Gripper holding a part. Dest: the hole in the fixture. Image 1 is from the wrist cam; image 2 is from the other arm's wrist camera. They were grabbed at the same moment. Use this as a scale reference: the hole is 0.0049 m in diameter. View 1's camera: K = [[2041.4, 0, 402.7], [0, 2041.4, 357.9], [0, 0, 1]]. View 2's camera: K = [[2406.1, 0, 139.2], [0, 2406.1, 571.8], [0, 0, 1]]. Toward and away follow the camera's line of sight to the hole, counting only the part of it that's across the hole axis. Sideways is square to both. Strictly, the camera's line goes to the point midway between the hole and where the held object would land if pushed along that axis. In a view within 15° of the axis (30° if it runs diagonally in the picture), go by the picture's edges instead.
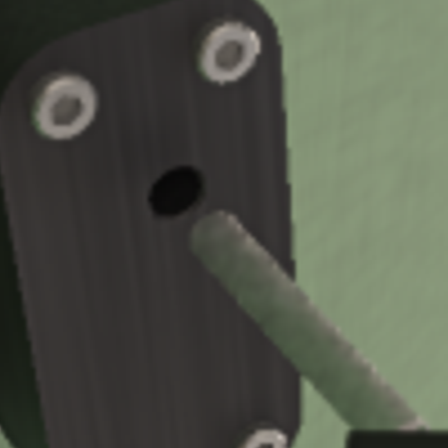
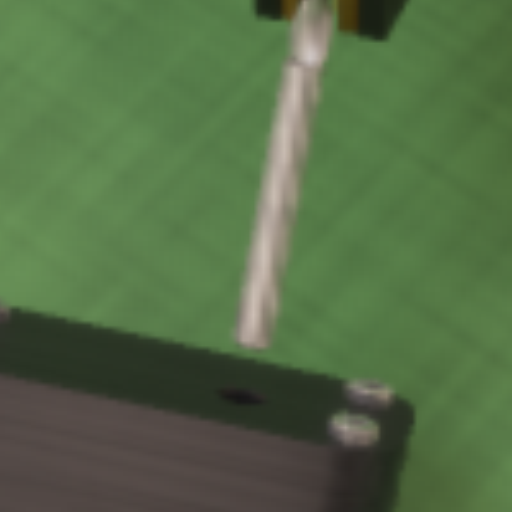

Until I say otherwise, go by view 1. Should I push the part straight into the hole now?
Yes. It's lined up and straight, so slide it straight in.
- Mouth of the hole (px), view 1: (177, 194)
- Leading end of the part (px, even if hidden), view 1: (210, 231)
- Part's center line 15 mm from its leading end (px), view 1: (302, 332)
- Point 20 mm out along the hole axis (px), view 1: (295, 325)
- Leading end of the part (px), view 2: (251, 344)
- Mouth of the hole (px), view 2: (242, 396)
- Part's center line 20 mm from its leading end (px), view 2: (286, 160)
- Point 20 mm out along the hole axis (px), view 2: (276, 216)
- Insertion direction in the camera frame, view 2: [-0.16, 0.91, 0.37]
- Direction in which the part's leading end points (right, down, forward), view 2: [-0.16, 0.91, 0.37]
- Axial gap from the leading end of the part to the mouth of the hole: 6 mm
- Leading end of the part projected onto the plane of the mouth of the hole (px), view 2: (242, 396)
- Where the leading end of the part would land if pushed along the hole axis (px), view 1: (177, 195)

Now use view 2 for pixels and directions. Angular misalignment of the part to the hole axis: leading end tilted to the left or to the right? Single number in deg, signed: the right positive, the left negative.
0
